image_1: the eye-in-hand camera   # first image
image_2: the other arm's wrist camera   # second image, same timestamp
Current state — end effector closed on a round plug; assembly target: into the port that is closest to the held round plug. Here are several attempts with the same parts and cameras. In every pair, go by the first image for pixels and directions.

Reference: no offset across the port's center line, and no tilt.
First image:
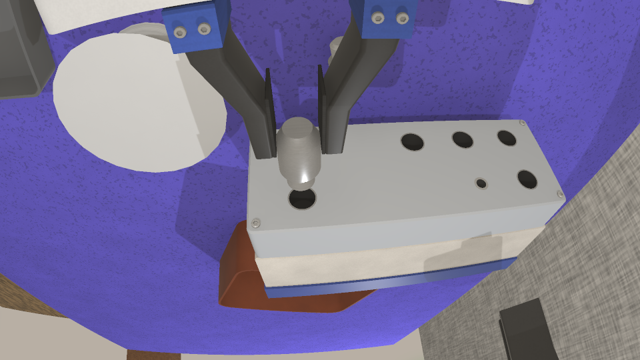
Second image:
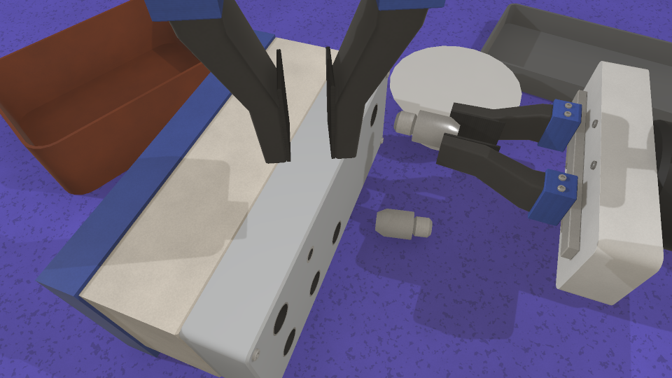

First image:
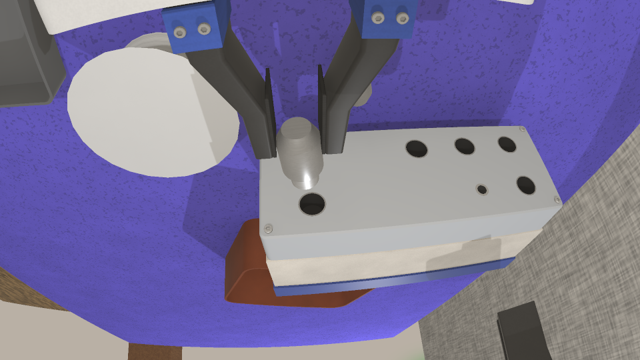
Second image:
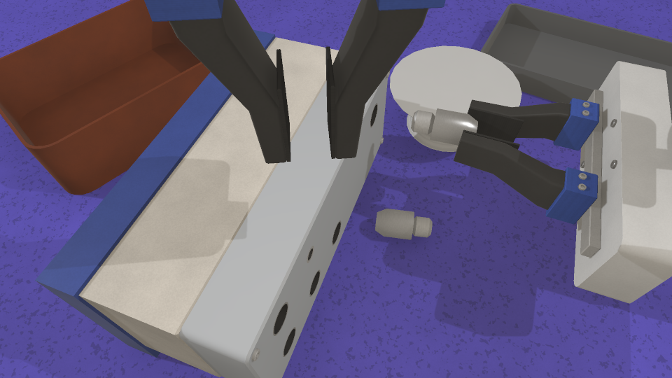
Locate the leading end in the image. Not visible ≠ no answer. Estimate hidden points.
[305, 180]
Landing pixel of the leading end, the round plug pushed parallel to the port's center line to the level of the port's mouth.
[306, 205]

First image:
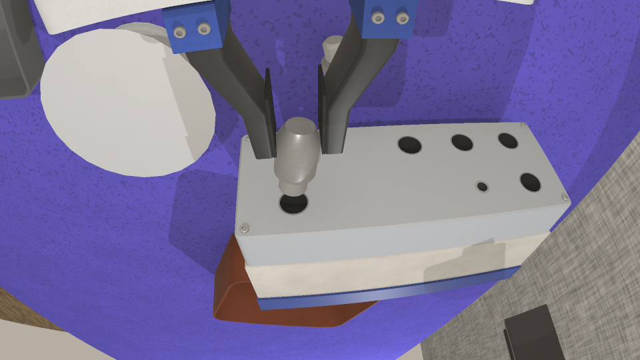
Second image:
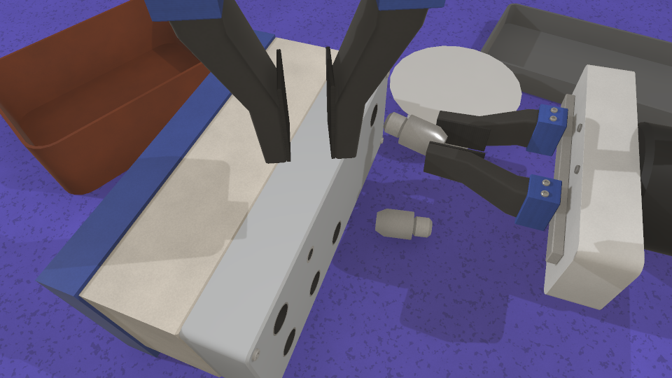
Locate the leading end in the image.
[292, 188]
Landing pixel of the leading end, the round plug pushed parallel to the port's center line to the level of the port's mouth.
[293, 199]

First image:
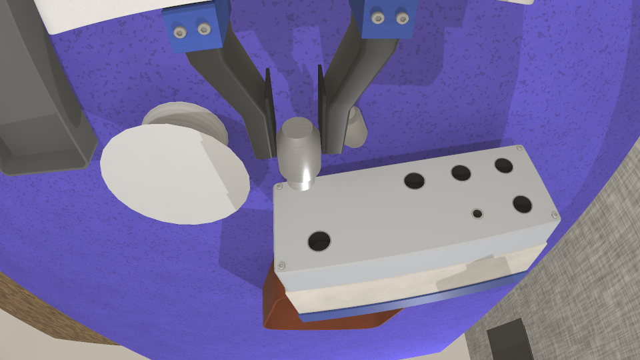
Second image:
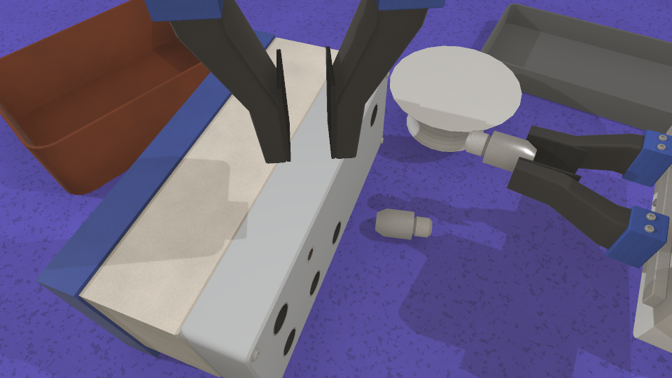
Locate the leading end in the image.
[301, 181]
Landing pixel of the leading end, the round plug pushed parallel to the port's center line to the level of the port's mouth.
[318, 239]

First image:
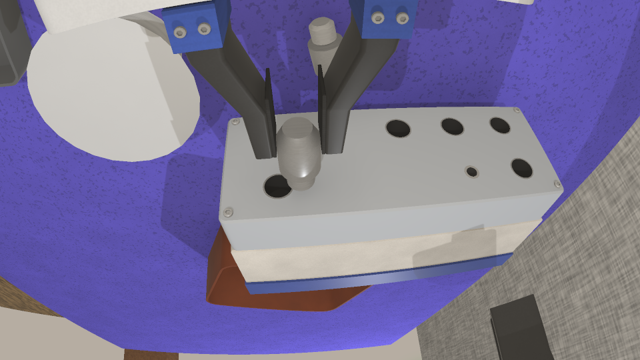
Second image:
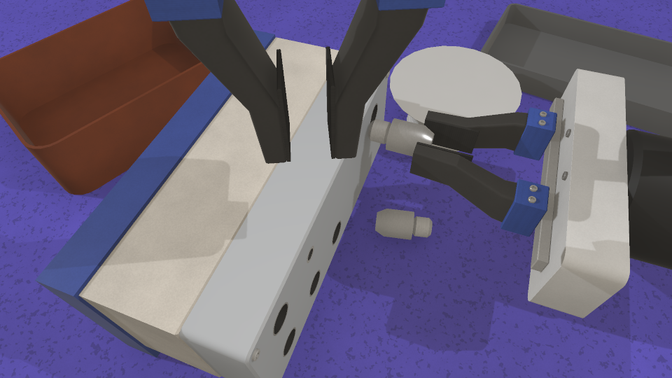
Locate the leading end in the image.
[301, 181]
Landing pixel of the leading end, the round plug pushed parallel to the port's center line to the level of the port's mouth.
[301, 183]
